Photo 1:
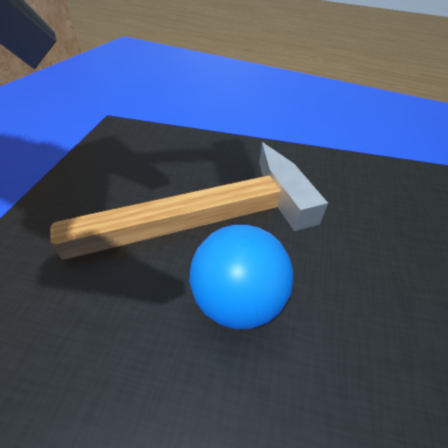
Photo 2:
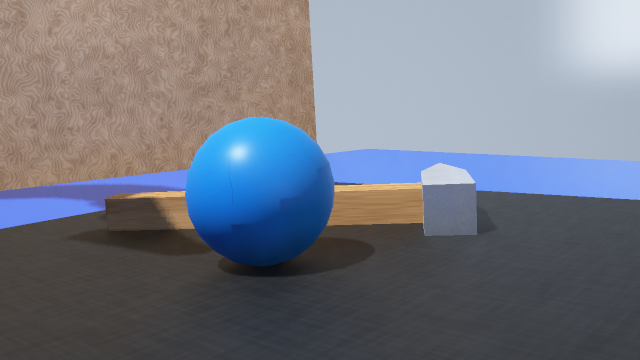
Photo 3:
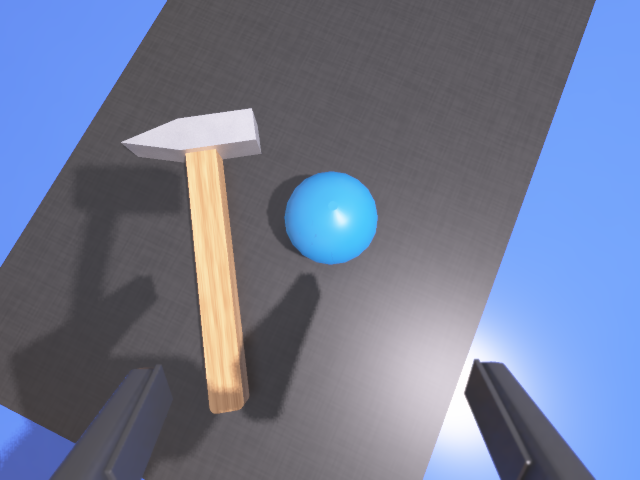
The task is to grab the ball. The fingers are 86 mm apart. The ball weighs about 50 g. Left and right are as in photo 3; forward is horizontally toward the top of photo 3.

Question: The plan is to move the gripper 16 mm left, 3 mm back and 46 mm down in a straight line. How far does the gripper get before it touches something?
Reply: All the way
